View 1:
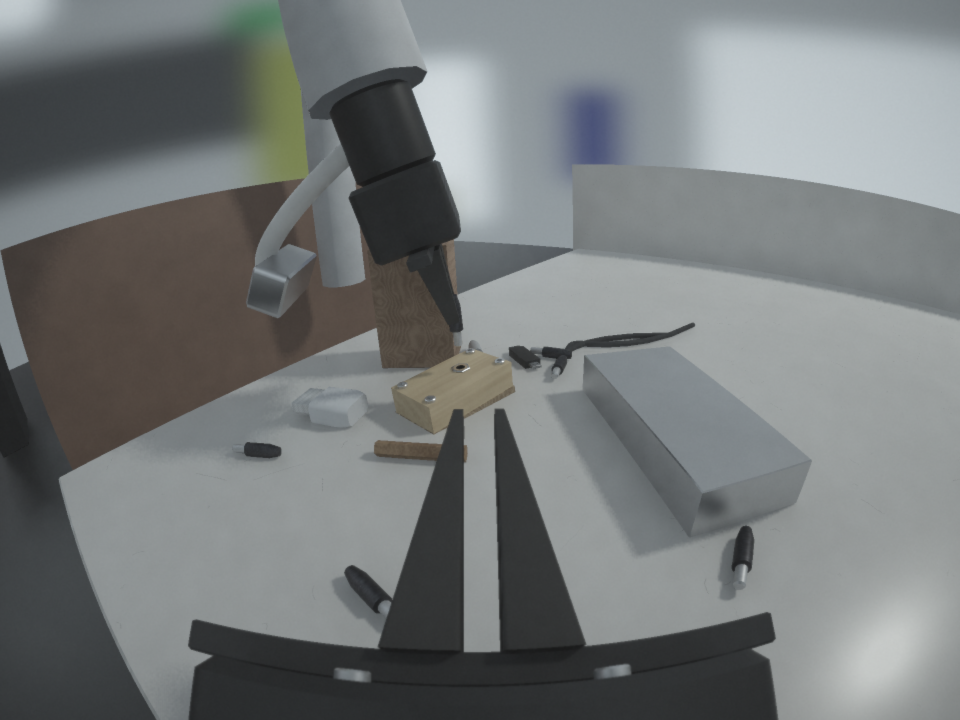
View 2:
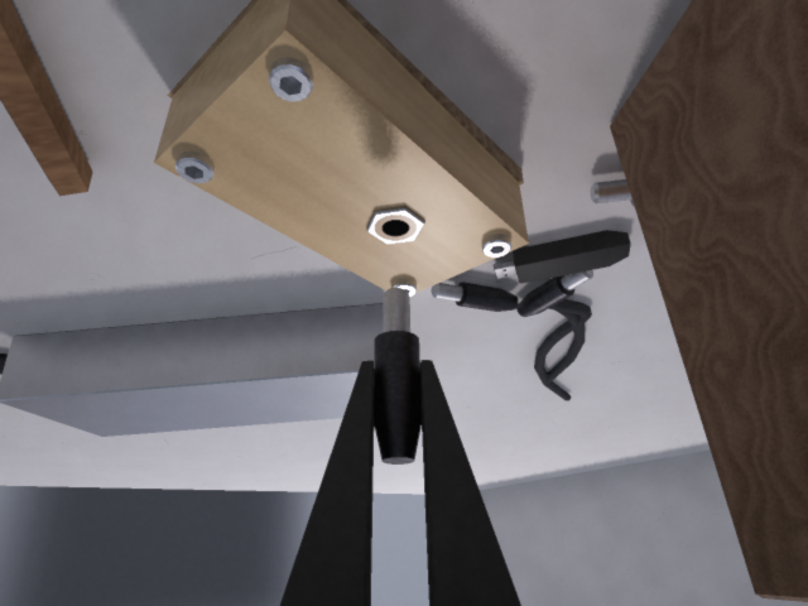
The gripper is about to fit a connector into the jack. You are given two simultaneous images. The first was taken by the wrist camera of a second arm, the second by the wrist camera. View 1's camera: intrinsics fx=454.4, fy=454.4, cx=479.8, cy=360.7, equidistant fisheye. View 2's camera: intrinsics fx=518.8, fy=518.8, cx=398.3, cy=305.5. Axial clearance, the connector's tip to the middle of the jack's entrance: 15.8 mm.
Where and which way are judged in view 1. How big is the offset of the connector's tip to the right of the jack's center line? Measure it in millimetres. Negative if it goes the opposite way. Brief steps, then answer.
Tip at x=458, y=345, jack at x=460, y=367
Gap along the axis ≈ 15.8 mm
Pushed straight in, it lands at x=461, y=367
Its miss has a component of 0.9 px to the right
Scale that way ≈ 1.51 px/mm
Offset = 0.9 / 1.51 = 0.6 mm
=> 0.6
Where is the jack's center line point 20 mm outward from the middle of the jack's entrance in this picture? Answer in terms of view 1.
x=456, y=339
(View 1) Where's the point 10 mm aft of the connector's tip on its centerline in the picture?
x=456, y=331
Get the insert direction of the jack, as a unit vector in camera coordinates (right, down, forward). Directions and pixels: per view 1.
[0.10, 0.89, 0.44]
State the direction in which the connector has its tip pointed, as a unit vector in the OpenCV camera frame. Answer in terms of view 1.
[0.10, 0.89, 0.44]
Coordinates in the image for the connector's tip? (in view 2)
x=396, y=291
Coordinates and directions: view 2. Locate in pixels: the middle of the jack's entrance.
x=395, y=228
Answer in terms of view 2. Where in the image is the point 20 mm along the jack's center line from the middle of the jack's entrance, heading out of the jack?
x=396, y=308
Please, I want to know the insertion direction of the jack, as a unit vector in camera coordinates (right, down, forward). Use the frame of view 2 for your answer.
[-0.01, -0.88, 0.48]
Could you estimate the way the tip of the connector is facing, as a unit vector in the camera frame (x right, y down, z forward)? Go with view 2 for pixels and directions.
[-0.01, -0.88, 0.48]
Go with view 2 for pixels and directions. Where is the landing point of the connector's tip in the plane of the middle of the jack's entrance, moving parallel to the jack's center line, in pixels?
x=395, y=229
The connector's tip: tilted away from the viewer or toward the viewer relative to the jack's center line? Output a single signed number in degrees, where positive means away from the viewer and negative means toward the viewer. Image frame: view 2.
0
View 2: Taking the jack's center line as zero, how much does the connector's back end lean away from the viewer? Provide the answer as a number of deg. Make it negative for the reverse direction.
0
